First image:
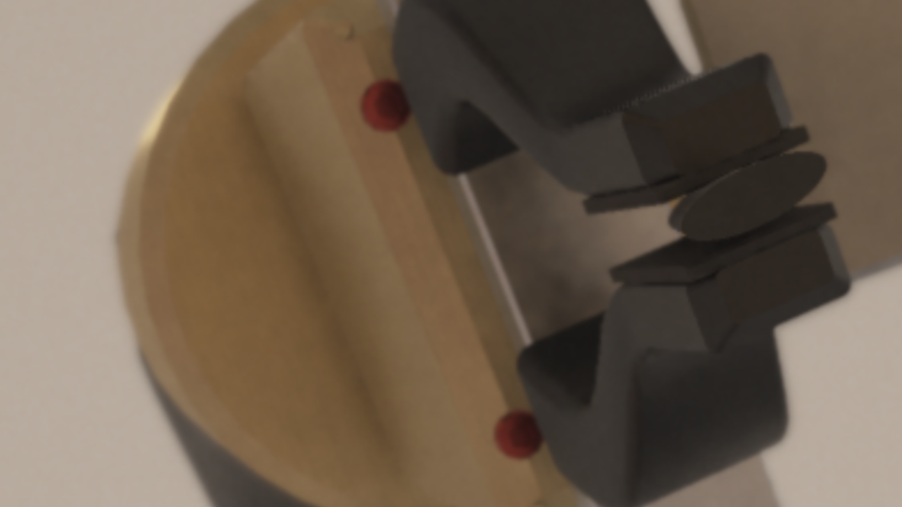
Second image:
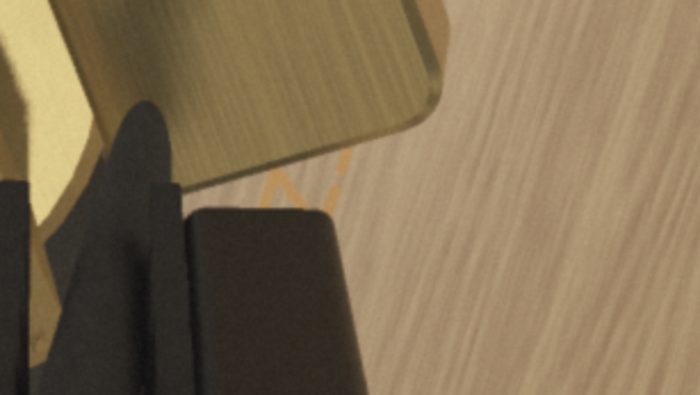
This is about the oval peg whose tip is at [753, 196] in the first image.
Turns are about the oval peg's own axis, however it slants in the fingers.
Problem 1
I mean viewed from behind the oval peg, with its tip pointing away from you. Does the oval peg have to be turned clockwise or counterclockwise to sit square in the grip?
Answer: counterclockwise

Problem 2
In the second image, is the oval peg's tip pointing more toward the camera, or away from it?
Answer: away

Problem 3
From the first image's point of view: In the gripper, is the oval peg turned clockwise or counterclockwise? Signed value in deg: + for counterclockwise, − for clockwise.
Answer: +5
